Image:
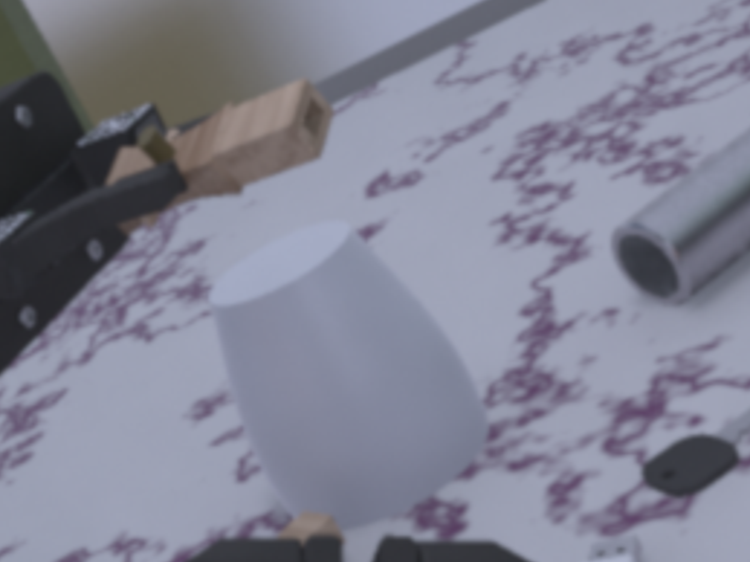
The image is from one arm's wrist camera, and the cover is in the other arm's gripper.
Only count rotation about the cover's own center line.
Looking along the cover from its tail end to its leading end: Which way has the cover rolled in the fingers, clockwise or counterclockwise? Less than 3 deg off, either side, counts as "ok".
Clockwise
